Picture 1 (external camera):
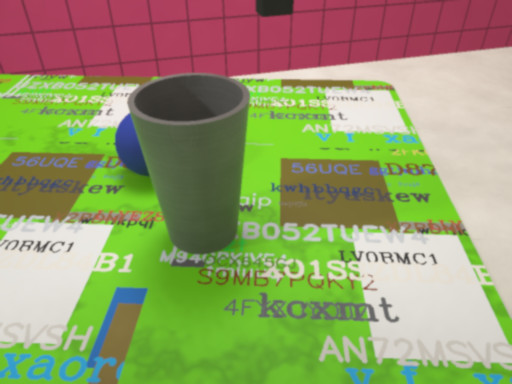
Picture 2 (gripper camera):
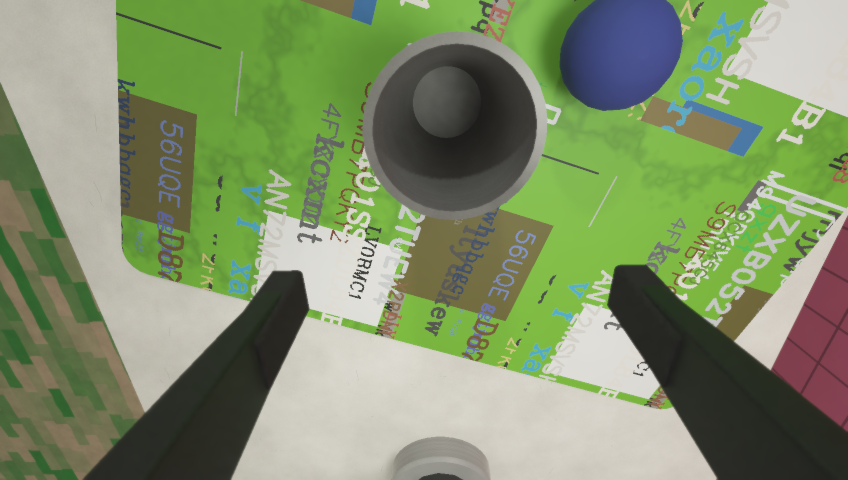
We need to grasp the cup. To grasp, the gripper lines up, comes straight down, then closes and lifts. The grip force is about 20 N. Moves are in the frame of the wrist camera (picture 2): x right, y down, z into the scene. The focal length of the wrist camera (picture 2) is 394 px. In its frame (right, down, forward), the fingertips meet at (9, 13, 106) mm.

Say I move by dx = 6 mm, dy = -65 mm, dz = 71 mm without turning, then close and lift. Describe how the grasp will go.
It's held firmly, and lifts cleanly.

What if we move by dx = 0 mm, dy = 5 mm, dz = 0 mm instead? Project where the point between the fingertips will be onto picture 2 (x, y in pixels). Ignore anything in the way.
(456, 307)

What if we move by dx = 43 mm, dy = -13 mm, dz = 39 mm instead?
(564, 240)
